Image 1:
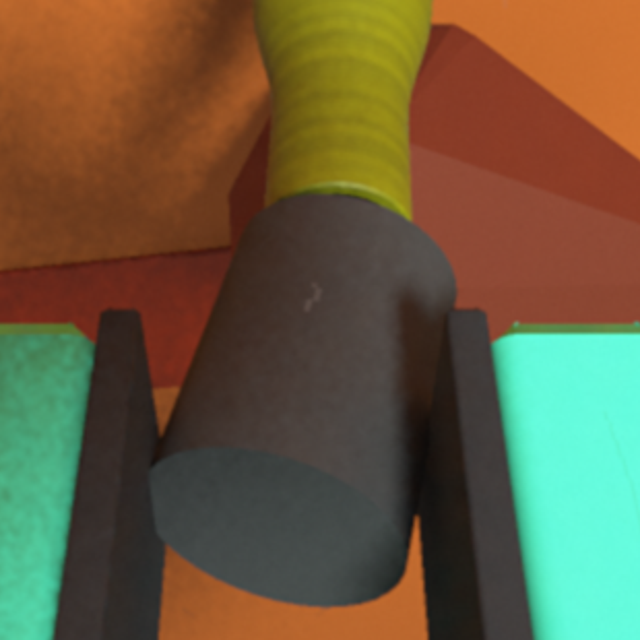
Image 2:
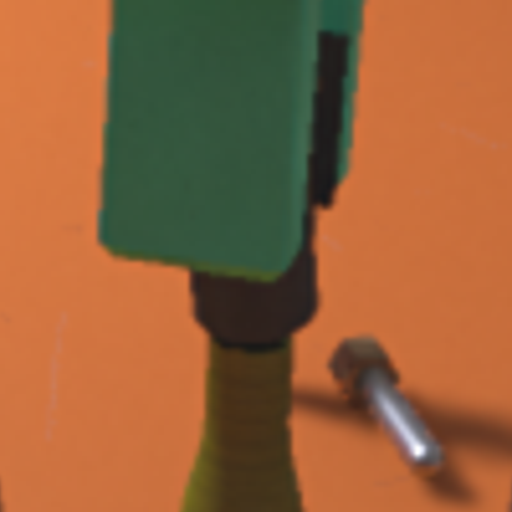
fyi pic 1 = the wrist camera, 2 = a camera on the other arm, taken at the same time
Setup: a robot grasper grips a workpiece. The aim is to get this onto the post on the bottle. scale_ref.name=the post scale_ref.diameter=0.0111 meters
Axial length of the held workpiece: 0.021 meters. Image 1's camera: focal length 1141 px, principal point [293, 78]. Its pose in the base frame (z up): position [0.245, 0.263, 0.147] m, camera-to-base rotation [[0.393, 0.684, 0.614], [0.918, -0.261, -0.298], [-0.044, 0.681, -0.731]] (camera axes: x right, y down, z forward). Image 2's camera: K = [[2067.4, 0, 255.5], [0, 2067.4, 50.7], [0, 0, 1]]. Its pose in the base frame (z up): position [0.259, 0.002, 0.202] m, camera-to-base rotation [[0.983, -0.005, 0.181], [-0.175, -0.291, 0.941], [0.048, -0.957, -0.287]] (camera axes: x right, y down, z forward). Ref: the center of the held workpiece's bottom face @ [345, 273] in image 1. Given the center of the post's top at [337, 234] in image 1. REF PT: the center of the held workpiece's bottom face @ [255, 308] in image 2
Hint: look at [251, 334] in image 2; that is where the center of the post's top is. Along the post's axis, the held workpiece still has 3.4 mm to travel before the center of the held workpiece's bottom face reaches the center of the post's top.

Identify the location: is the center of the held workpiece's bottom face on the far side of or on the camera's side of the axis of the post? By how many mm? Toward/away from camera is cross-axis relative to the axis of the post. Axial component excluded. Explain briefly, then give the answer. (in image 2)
Image 2: leading end at [255, 308], post at [251, 334]
Image 1: leading end at [345, 273], post at [337, 234]
Let g be the gap along the axis, d the offset away from image 2's camera, and s the offset to the right in image 2
s ≈ 0.4 mm
In image 2 it looks 3.4 mm out along the axis: 0.91 g + 0.41 d = 3.4
In image 1 it looks 0.7 mm across the axis (right is positive): 0.98 d + 0.19 s = 0.7
Solving: g = 3.4 mm, d = 0.6 mm
Answer: Far side, 0.6 mm
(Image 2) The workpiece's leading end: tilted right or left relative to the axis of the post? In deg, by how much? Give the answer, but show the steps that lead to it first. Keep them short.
Leading end at [255, 308]
10 mm back along its center line: [250, 241]
If it were straight, that would be at [259, 234]
The difference has a component of 9.1 px left
At about 8.02 px/mm, that's 9.1 / 8.02 = 1.1 mm
Its tail end leans asin(1.1 / 10) = 6° that way, so its leading end points right
Answer: Right, 6 degrees
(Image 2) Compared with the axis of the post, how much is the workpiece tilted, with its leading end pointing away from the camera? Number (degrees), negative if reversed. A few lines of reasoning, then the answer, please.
If it were straight, the workpiece would be seen about 66° from end-on
It's seen about 56° from end-on
Its tail end leans 66 - 56 = 10° towards the camera, so its leading end points away from the camera
Answer: 10
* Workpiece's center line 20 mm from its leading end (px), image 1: [274, 522]
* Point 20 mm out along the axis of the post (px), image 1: [332, 488]
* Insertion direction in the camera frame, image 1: [0.04, -0.68, 0.73]
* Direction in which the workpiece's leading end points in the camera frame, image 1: [0.25, -0.61, 0.76]
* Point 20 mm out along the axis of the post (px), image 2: [259, 186]
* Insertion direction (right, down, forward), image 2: [-0.05, 0.96, 0.29]
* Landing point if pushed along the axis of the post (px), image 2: [254, 333]
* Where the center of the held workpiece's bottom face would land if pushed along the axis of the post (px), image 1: [346, 236]
